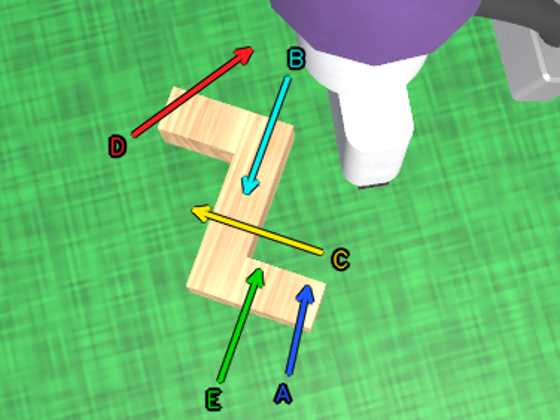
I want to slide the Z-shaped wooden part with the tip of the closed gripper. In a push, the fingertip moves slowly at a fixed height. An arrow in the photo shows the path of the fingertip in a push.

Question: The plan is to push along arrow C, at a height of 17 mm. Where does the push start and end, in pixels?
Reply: From [321, 252] to [194, 210]

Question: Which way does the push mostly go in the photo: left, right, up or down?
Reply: left

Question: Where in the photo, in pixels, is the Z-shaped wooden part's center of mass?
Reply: [242, 209]

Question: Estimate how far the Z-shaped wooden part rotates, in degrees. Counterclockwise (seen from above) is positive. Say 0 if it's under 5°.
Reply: -20
